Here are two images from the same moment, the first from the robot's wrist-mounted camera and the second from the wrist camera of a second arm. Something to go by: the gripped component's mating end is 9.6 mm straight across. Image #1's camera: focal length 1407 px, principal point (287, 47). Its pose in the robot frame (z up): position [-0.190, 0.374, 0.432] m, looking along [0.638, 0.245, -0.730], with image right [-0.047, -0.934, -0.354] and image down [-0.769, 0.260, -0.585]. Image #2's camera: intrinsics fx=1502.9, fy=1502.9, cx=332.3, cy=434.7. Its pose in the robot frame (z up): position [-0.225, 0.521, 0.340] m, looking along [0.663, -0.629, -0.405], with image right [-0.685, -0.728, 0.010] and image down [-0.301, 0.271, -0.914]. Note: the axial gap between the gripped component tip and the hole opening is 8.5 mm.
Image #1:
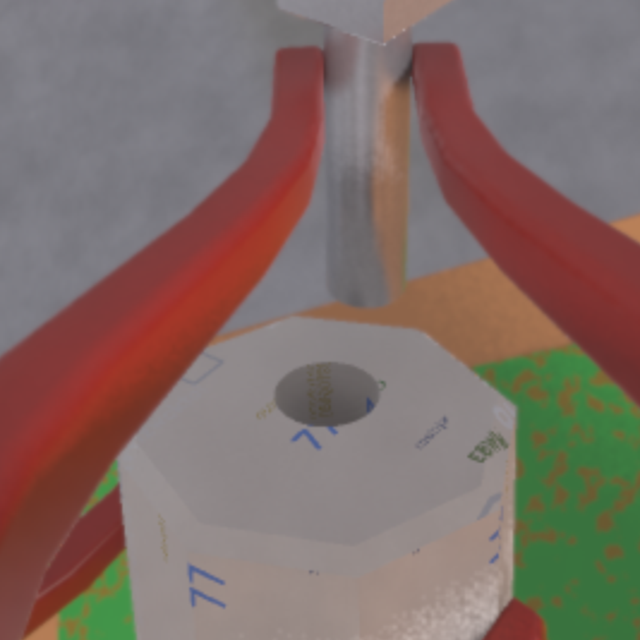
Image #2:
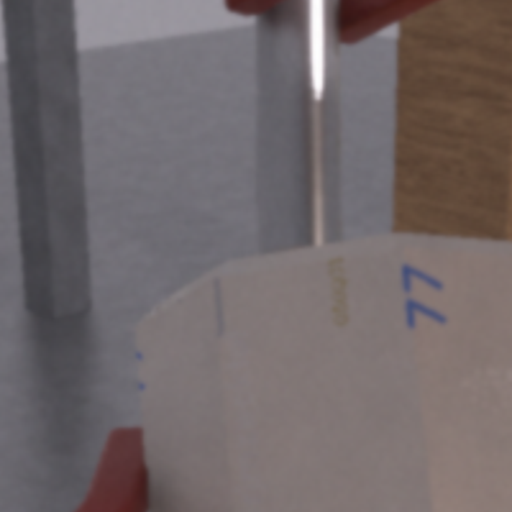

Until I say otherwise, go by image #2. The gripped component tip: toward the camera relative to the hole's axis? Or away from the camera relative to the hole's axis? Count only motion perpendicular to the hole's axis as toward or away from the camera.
Away
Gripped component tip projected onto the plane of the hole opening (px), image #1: (367, 342)
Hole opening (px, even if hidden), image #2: (336, 304)
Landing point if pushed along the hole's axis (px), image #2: (307, 330)
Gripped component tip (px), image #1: (365, 282)
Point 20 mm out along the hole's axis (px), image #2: (318, 120)
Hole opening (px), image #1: (326, 393)

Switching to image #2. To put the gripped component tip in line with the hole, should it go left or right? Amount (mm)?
Right, 3.3 mm

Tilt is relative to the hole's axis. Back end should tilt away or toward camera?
away

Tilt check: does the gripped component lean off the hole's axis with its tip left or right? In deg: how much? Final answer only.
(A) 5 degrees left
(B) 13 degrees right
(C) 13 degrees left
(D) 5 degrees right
A

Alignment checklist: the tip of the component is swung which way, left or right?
left
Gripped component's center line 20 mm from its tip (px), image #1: (367, 138)
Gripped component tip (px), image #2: (300, 256)
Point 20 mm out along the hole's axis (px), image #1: (321, 241)

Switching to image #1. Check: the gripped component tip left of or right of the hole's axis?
Right

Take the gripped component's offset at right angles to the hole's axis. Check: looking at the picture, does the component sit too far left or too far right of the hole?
Too far right

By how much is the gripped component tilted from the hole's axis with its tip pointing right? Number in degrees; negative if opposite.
-1
